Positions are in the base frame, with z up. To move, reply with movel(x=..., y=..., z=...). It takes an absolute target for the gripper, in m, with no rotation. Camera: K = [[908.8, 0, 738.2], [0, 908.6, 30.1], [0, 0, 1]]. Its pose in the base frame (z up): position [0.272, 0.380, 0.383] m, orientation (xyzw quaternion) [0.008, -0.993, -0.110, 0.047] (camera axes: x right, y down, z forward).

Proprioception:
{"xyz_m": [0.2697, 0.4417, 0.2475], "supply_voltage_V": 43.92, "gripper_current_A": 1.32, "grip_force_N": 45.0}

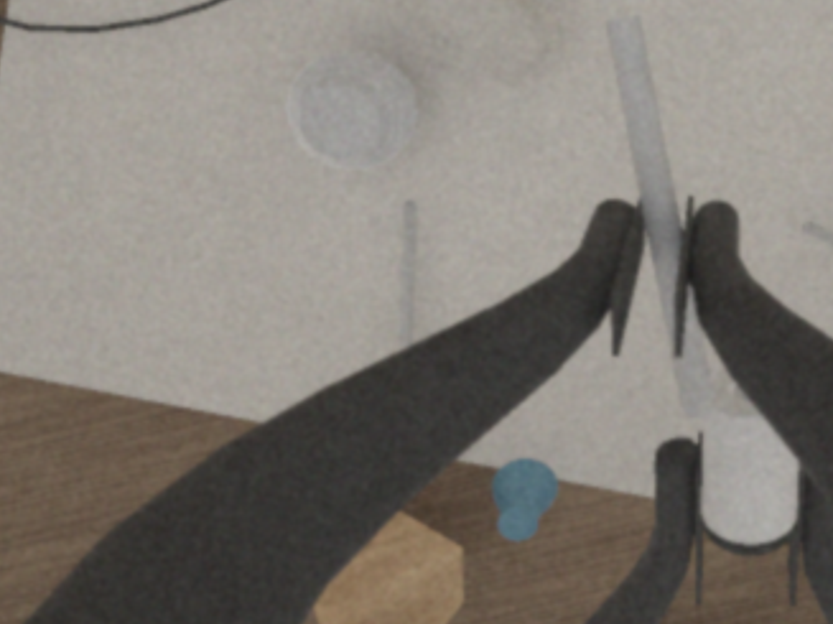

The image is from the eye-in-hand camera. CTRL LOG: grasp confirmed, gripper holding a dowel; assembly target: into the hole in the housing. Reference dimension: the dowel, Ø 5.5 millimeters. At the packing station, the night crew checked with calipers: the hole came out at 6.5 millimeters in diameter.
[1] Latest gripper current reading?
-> 1.32 A
